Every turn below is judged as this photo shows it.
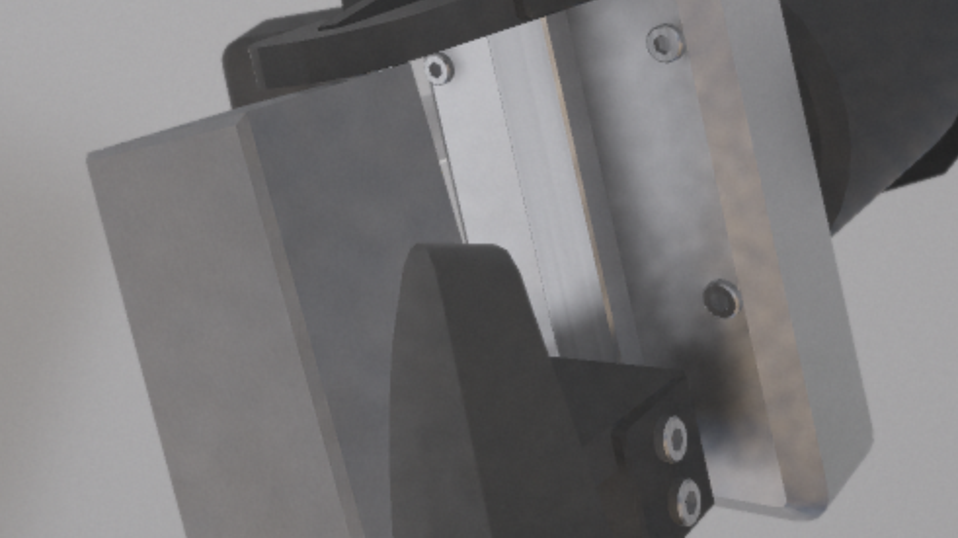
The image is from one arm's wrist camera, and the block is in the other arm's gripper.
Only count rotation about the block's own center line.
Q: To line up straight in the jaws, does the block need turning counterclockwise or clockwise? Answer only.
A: clockwise
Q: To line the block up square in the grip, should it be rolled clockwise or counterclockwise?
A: clockwise
